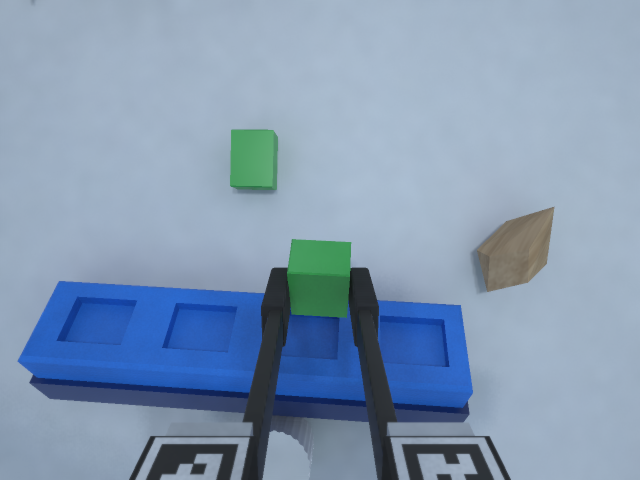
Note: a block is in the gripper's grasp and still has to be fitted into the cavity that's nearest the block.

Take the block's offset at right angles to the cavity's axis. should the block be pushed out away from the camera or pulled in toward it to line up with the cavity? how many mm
pushed out away from the camera, 2.4 mm
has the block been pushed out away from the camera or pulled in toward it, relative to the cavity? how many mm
pulled in toward the camera, 2.4 mm
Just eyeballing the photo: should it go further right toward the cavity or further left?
It should go further left.
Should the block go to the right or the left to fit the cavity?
It should go to the left.
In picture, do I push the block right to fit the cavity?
No
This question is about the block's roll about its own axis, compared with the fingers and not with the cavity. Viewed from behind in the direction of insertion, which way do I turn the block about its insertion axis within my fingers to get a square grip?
Anticlockwise
